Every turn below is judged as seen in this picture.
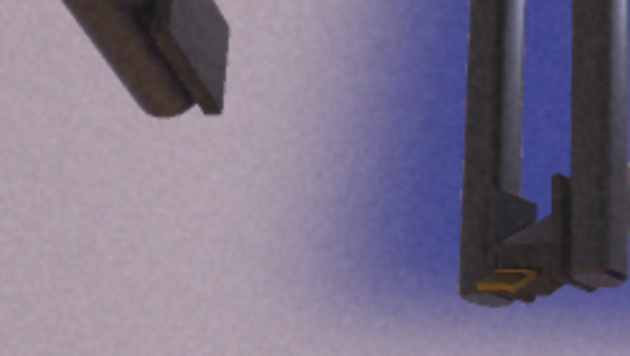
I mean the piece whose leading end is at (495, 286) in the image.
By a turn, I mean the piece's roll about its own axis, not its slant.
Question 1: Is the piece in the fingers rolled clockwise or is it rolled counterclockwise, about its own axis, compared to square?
Clockwise
